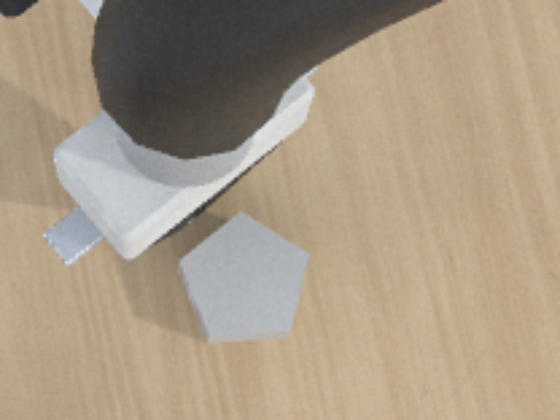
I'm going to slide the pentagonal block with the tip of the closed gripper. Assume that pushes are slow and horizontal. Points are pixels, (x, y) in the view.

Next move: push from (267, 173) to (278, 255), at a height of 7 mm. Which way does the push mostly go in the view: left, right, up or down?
down

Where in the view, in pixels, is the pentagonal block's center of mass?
(244, 283)

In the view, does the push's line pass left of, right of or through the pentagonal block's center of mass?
Right of it

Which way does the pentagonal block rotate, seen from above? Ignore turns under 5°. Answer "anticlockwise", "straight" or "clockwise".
clockwise
